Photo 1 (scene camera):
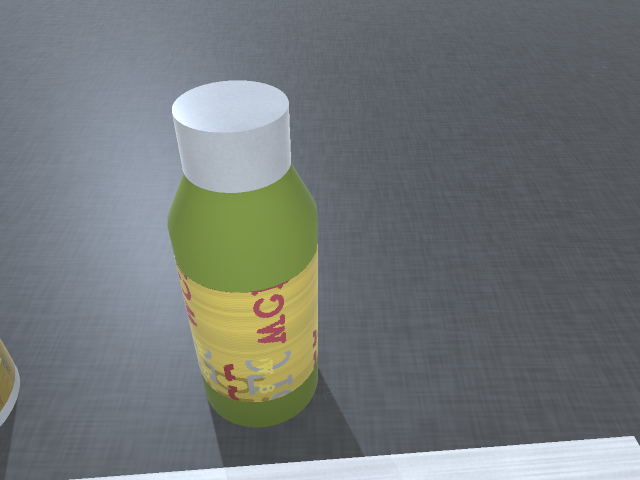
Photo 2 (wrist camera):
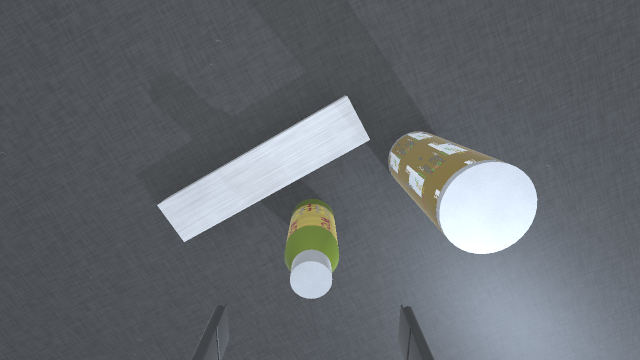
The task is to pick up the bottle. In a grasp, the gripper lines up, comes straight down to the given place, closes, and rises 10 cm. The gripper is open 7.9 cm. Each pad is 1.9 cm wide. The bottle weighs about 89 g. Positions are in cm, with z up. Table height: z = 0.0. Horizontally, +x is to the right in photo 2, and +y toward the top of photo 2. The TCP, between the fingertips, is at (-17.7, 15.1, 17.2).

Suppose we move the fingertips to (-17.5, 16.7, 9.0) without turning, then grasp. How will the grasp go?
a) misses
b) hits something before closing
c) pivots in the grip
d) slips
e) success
a
